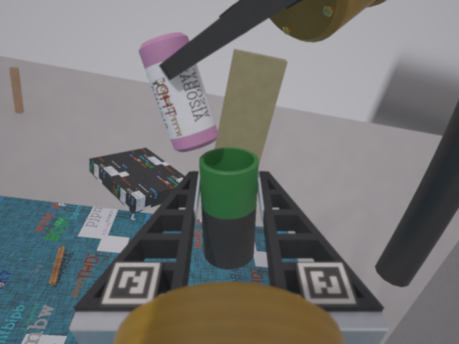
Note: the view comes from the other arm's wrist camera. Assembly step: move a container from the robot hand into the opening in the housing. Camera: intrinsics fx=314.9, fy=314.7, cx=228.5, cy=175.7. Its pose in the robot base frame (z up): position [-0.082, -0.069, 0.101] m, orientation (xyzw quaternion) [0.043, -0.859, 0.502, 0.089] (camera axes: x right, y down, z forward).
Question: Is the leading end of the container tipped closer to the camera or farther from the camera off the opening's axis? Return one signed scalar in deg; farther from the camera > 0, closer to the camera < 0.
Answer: -13
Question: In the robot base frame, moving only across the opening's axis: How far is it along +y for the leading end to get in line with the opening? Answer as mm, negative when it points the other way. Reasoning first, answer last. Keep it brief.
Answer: Move right ≈ 14.6 mm, along [-0.98, -0.04, 0.20]
Move farther from the camera ≈ -4.2 mm, along [0.04, -1.00, -0.01]
y: 14.6 × -0.04 + -4.2 × -1.0 = 3.6 mm
=> 3.6
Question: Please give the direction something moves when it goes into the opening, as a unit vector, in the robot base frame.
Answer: [-0.20, 0.00, -0.98]
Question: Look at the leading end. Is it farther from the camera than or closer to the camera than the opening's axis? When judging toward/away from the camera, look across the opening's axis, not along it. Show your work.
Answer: Leading end at [197, 145], opening at [228, 159]
Gap along the axis ≈ 5.5 mm
Pushed straight in, it lands at [198, 156]
Its miss has a component of 3.9 px farther from the camera
Scale that way ≈ 0.92 px/mm
Offset = 3.9 / 0.92 = 4.2 mm
=> farther
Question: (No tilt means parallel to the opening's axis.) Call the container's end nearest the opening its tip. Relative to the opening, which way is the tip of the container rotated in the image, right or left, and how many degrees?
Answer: Right, 16 degrees
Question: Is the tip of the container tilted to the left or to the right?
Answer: The tip is tilted to the right.
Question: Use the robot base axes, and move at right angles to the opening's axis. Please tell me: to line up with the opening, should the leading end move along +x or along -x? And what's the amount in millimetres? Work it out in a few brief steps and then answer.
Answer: Move right ≈ 14.6 mm, along [-0.98, -0.04, 0.20]
Move farther from the camera ≈ -4.2 mm, along [0.04, -1.00, -0.01]
x: 14.6 × -0.98 + -4.2 × 0.04 = -14.5 mm
=> -x, 14.5 mm
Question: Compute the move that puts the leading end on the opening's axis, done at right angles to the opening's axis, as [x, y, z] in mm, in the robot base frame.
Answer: [-14.5, 3.7, 2.9]
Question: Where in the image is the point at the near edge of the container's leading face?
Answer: [195, 149]
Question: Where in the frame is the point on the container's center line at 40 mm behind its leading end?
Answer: [168, 59]
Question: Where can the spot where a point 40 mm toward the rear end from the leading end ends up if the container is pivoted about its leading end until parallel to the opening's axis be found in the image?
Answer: [193, 56]
